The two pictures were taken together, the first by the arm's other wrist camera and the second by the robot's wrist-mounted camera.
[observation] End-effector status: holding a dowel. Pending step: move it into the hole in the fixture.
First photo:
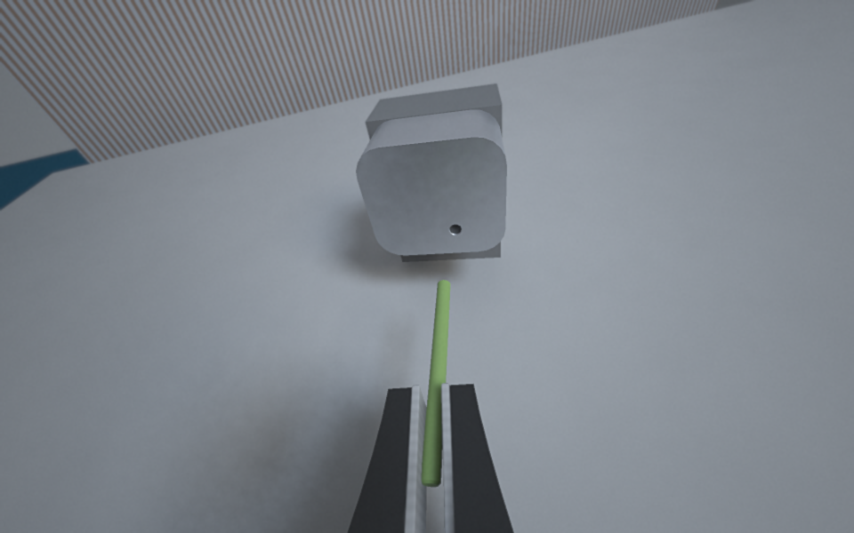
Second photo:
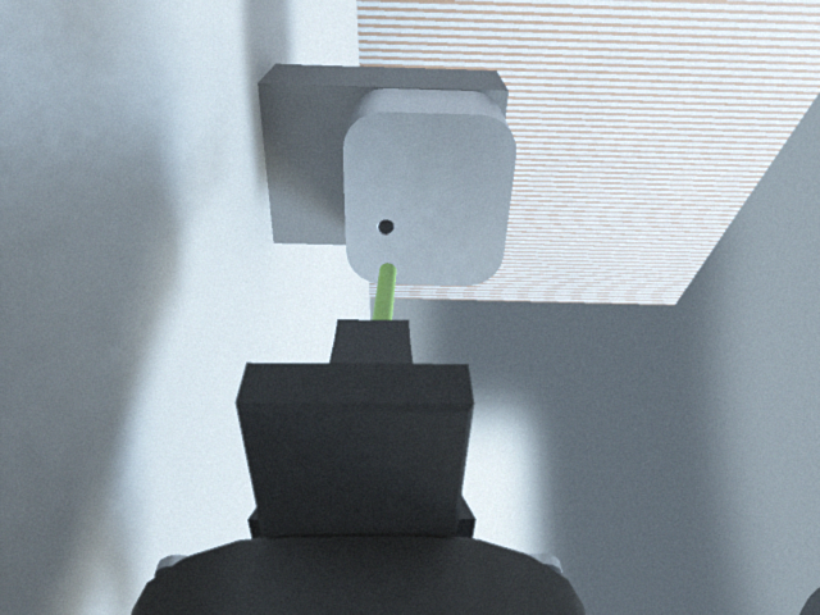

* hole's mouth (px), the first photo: (455, 229)
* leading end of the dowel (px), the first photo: (444, 283)
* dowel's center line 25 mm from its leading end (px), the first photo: (439, 351)
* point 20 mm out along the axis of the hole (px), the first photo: (453, 263)
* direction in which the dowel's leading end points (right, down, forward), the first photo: [0.09, -0.70, 0.71]
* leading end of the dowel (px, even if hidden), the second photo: (388, 269)
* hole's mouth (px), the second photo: (386, 227)
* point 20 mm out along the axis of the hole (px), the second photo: (383, 258)
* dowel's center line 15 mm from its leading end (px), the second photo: (384, 300)
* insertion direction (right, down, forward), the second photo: [0.00, -0.53, 0.84]
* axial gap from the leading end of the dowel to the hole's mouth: 31.0 mm
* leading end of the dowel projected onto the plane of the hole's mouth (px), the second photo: (390, 218)
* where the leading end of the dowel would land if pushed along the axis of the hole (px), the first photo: (448, 227)
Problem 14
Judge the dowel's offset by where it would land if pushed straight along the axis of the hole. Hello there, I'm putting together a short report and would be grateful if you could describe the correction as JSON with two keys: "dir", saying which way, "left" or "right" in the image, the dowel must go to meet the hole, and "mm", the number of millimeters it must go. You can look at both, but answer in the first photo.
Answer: {"dir": "right", "mm": 2.9}
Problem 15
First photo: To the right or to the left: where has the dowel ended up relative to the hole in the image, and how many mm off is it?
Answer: To the left, 2.9 mm
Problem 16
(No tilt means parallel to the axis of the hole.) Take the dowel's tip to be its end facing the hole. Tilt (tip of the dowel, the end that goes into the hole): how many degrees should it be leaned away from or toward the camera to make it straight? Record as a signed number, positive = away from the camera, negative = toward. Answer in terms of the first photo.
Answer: 1.7°
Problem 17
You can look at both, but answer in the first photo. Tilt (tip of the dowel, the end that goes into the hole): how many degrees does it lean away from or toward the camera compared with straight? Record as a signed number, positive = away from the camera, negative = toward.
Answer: -1.7°
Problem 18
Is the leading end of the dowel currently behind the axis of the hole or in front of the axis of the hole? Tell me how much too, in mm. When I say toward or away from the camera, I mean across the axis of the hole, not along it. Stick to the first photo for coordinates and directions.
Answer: 1.0 mm in front
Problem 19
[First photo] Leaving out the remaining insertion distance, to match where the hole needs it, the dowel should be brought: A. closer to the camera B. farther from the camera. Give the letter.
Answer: B
